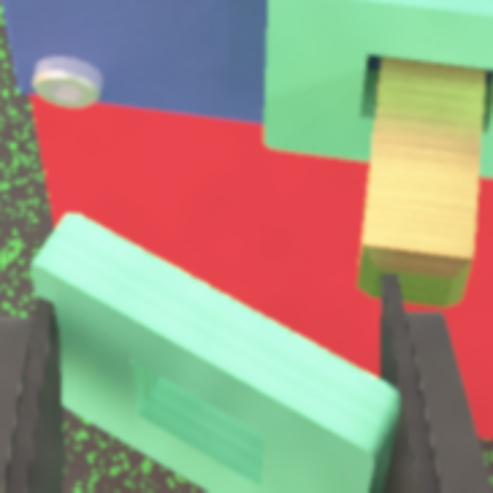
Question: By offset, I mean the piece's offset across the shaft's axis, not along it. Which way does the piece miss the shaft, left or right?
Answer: left

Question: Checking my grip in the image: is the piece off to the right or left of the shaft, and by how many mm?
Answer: Left, 13.1 mm

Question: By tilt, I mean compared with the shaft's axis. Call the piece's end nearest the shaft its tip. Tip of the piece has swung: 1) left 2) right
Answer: 2
